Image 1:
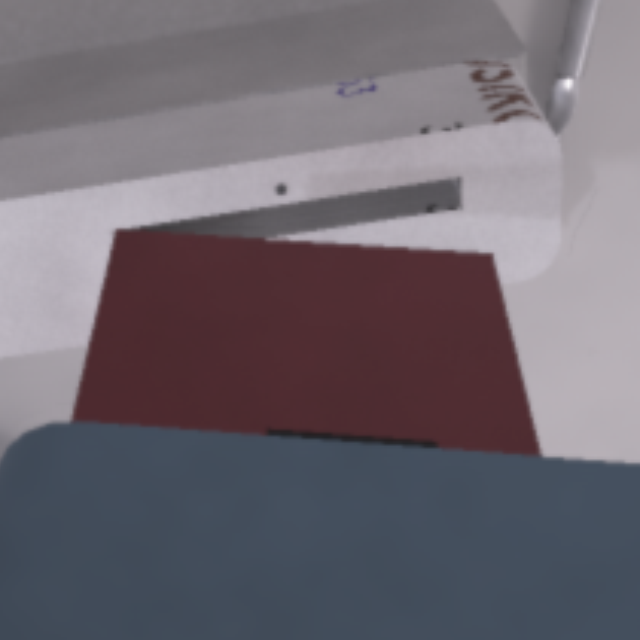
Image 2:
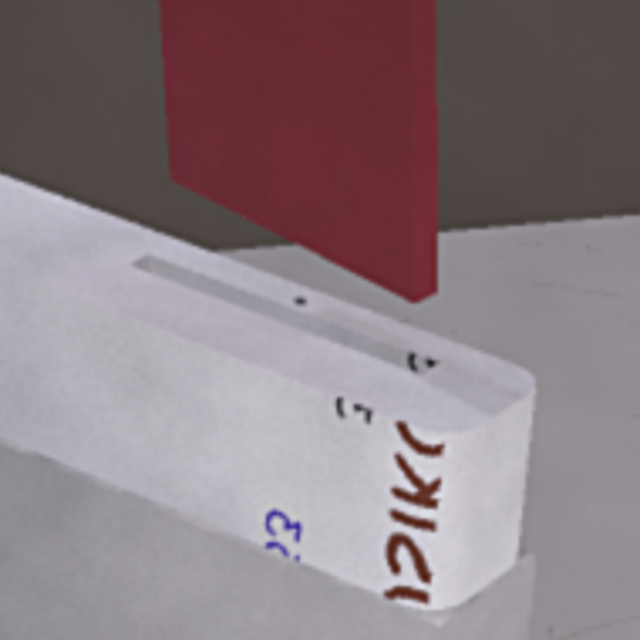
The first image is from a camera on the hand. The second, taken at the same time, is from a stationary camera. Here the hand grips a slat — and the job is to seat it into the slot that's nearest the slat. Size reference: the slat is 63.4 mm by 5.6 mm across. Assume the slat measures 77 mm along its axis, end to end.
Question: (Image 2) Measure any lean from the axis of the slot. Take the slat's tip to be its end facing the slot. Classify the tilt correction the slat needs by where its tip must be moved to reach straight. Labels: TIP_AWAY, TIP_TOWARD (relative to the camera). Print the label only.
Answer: TIP_TOWARD
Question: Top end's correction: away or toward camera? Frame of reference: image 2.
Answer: away
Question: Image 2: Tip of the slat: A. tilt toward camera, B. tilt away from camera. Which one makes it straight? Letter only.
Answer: A
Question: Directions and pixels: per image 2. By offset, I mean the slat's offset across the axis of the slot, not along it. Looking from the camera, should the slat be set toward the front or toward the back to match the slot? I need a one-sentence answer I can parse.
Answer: It should be set toward the back.
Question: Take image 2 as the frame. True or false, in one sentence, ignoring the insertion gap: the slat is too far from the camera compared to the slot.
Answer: False, it is not too far from the camera.
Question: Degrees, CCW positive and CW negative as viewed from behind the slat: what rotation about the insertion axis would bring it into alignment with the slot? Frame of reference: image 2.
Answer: 12°
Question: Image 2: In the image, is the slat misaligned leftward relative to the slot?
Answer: No
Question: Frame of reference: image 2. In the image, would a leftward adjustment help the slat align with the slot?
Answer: Yes
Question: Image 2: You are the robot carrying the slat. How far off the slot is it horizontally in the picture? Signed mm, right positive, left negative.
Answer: +2 mm
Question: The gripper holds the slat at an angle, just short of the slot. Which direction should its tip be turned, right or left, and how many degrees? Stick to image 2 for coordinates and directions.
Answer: Left, 5 degrees
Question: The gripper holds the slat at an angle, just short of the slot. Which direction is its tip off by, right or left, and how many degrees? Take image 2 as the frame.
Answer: Right, 5 degrees
